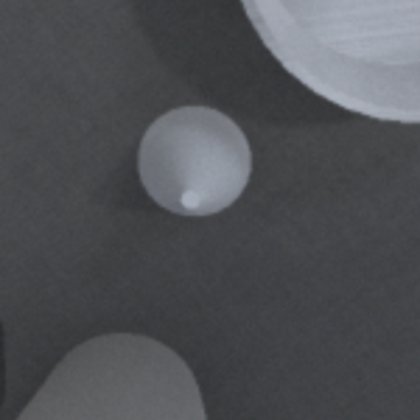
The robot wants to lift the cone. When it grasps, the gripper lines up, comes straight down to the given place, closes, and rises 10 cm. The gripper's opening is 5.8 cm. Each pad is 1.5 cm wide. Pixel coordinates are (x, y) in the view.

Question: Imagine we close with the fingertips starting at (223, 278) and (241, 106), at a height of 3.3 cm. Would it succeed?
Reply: No
